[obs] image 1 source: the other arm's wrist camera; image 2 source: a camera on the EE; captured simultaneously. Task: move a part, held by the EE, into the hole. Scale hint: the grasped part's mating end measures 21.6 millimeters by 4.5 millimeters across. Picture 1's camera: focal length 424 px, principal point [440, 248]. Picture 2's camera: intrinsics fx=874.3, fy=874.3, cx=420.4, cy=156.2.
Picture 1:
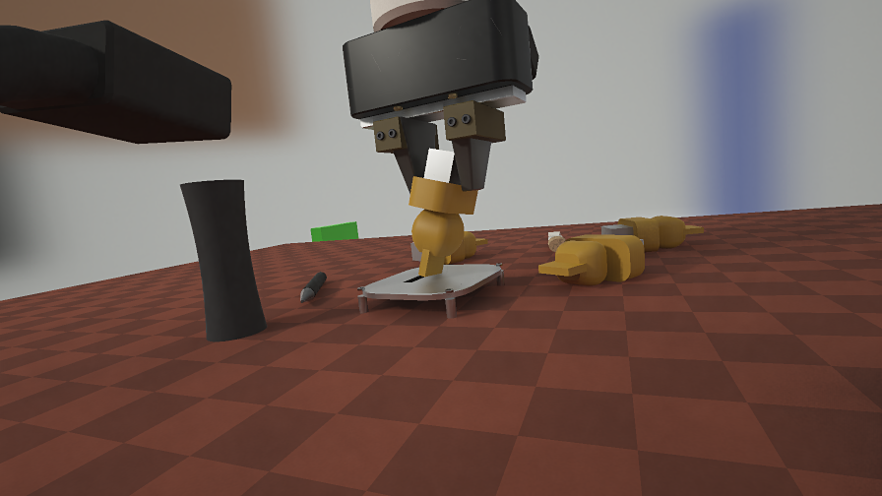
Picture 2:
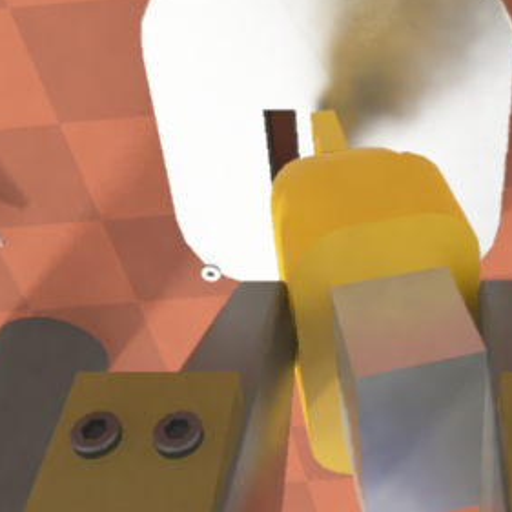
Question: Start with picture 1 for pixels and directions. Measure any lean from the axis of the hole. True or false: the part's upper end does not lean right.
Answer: false
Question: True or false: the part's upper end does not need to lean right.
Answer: true
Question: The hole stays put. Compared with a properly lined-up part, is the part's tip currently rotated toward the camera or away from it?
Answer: The tip is rotated 3° away from the camera.
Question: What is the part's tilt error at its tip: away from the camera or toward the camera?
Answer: The tip is off by 3° away from the camera.
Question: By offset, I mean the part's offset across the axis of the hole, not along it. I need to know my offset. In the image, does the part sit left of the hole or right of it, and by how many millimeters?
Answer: Right of it, 8 mm
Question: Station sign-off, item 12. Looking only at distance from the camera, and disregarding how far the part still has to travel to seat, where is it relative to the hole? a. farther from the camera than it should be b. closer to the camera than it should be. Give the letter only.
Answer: b
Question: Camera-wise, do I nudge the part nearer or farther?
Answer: farther
